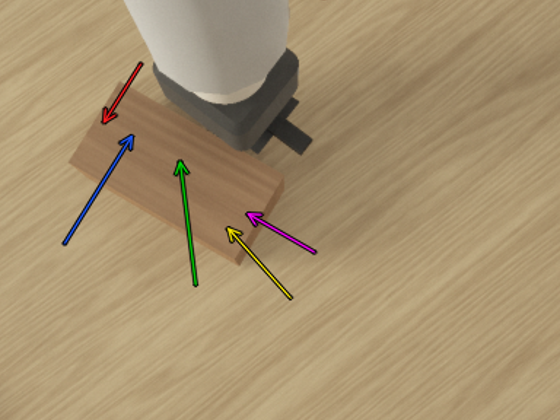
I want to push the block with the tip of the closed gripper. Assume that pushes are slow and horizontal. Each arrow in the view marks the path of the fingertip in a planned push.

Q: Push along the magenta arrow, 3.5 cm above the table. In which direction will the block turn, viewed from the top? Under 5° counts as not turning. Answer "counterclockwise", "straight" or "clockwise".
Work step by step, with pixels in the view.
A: The push goes from (314, 252) to (248, 213).
In the view, it goes mostly left.
The center of mass is at (181, 176).
The push's line passes through the center of mass.
Pushing left, through the center of mass, slides it with almost no turn.
Answer: straight
